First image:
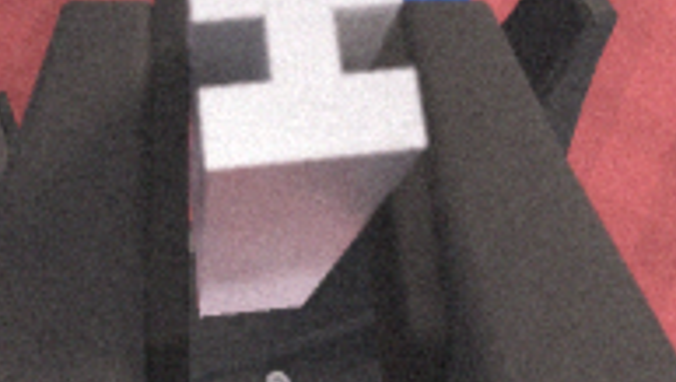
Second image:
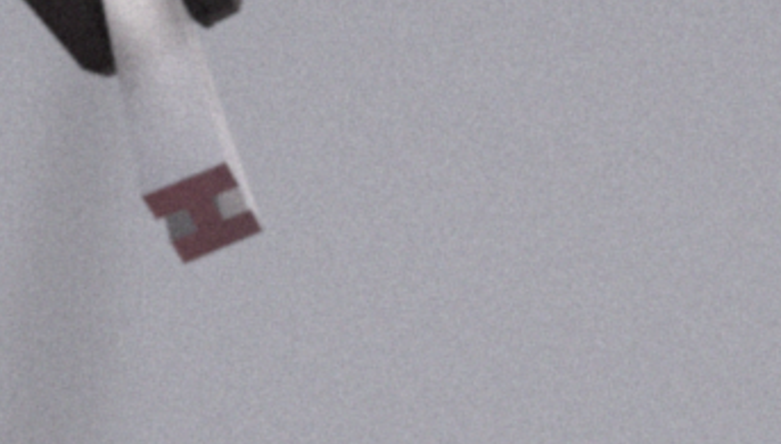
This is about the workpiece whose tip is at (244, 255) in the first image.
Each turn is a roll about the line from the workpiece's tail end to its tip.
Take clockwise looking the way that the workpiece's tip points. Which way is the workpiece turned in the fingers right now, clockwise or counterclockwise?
counterclockwise
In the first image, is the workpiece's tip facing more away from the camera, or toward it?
away
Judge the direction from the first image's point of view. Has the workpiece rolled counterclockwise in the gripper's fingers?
yes
